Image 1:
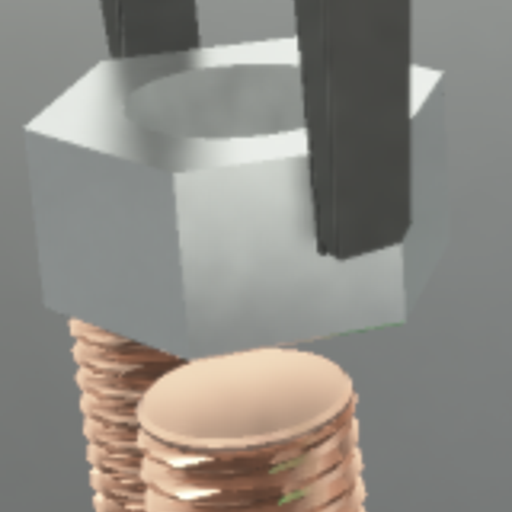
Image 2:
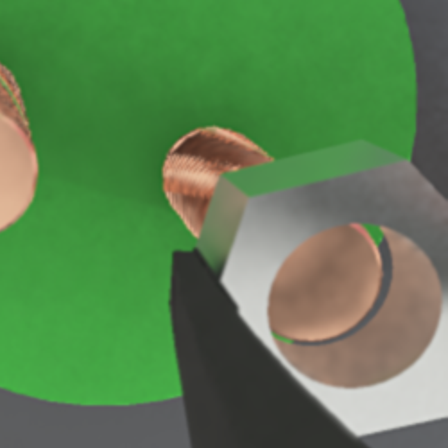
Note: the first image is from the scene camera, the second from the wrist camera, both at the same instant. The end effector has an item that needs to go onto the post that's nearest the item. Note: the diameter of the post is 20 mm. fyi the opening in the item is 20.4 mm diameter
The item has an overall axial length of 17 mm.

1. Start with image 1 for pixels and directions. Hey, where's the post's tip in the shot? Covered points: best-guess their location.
[245, 392]

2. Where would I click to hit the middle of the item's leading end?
[255, 274]

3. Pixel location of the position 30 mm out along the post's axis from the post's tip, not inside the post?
[211, 79]

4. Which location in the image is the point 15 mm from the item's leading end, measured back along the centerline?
[243, 120]

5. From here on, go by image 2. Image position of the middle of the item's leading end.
[314, 272]

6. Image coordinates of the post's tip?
[312, 278]

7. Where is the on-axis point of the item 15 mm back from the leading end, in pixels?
[349, 302]

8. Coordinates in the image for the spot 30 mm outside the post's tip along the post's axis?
[379, 347]

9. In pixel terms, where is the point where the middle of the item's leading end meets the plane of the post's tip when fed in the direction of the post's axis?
[295, 253]

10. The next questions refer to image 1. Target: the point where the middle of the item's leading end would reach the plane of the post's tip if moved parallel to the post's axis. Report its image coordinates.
[265, 371]

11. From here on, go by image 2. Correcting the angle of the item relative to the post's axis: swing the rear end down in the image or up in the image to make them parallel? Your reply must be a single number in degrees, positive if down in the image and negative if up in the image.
1

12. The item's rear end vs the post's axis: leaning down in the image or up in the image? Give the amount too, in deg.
Up, 1°

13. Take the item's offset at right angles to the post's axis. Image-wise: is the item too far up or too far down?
Too far up

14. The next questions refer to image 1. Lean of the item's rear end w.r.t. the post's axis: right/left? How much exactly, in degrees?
Right, 1°

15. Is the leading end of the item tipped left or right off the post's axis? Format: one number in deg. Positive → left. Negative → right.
1
